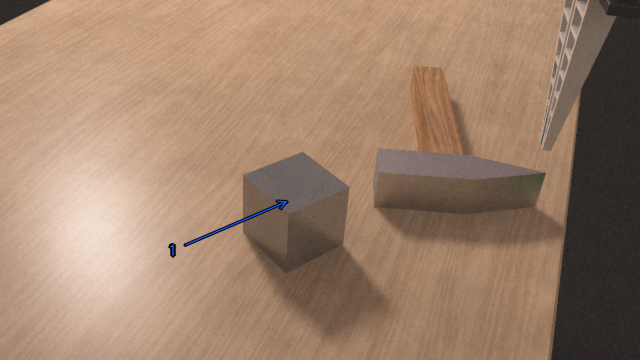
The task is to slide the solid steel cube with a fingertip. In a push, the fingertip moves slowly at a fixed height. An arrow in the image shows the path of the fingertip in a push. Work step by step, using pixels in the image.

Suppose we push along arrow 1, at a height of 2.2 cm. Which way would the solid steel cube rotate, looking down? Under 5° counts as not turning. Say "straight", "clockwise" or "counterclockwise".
Center of mass: [294, 210]
Path: [185, 245] to [286, 201]
Looking along the push, its line passes 1.2 cm left of the center of mass.
Pushing on the left turns it clockwise.
Answer: clockwise
